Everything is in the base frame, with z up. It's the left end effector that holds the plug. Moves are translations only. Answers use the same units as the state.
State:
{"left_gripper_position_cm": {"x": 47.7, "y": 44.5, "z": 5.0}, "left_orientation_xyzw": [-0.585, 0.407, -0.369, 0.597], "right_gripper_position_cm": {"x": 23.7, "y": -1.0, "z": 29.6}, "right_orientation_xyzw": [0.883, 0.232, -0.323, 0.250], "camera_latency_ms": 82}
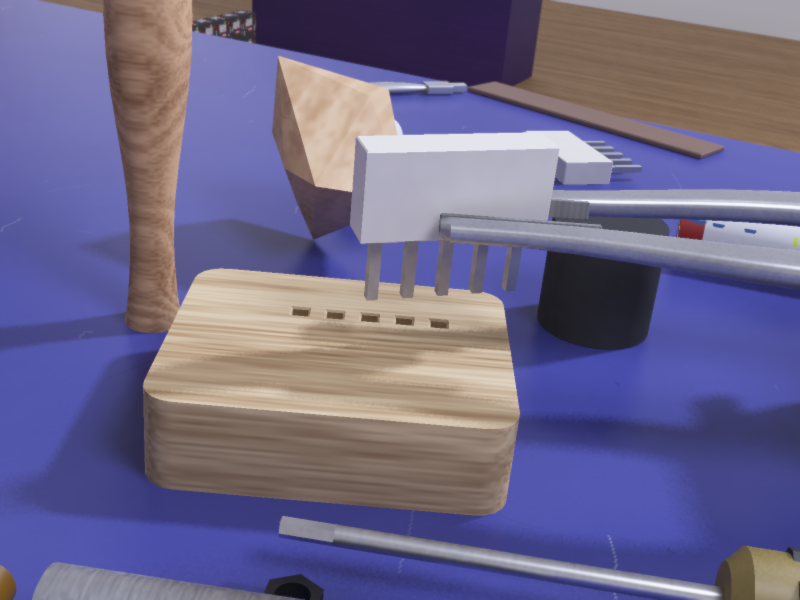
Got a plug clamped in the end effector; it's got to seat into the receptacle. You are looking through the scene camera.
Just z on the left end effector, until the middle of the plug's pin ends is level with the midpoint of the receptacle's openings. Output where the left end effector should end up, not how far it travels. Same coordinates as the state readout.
{"x": 47.7, "y": 44.5, "z": 3.9}
